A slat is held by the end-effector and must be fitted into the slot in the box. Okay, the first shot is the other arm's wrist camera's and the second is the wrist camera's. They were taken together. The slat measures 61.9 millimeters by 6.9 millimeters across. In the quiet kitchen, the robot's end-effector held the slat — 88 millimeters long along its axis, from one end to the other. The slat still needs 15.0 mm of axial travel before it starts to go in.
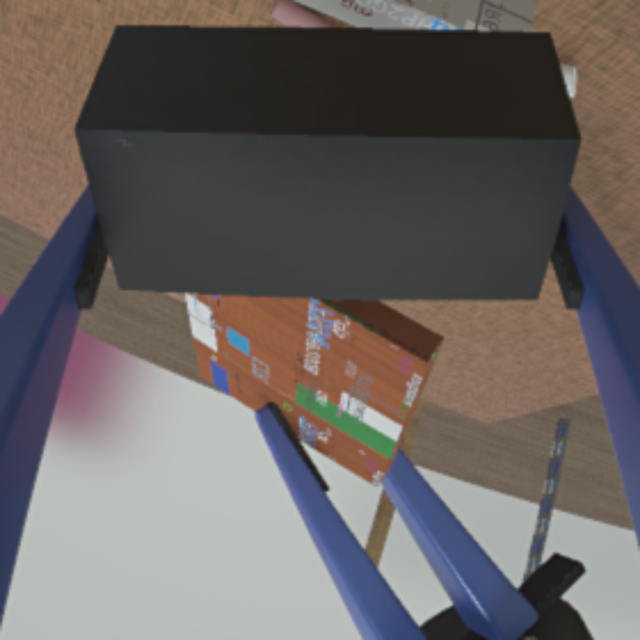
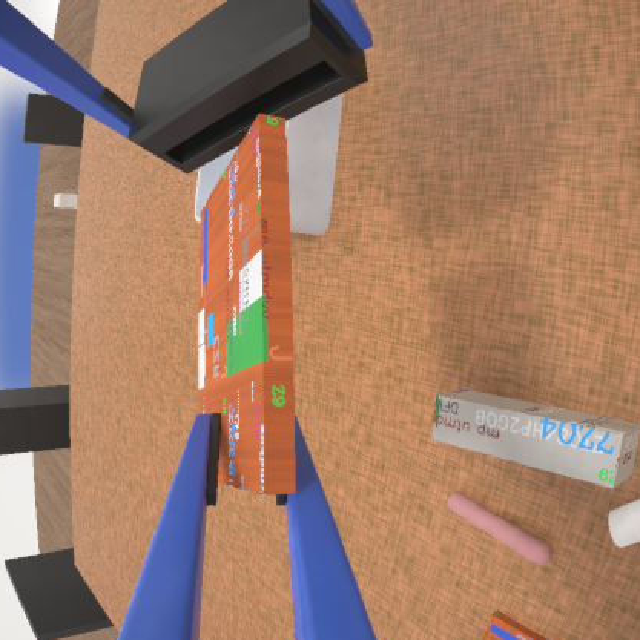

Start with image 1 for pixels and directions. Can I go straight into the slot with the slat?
No. Swing the slat's back end 3° to the right and 9° nearer to the camera, pivoting on its leading end. Twist it 30° clockwise, as seen from its back end. Shift the slat 6.1 mm to the right and 4.6 mm nearer to the camera. Then slide it straight in.
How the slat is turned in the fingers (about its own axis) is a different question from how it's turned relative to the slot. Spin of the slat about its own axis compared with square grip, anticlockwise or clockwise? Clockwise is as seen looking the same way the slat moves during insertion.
Clockwise
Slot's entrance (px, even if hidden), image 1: [333, 240]
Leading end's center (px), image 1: [302, 273]
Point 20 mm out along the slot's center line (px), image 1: [333, 305]
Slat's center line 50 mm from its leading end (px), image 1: [295, 372]
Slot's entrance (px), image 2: [244, 116]
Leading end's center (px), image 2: [236, 171]
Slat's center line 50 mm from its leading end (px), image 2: [236, 340]
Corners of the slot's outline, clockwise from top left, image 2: [164, 153], [324, 61], [341, 77], [182, 164]
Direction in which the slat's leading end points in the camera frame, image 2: [0.00, -0.99, 0.14]
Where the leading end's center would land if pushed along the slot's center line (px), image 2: [238, 132]
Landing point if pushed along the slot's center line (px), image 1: [299, 223]
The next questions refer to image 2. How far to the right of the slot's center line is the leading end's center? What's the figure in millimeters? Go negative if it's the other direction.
-1.7
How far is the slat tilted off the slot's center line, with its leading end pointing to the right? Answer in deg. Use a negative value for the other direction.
-3
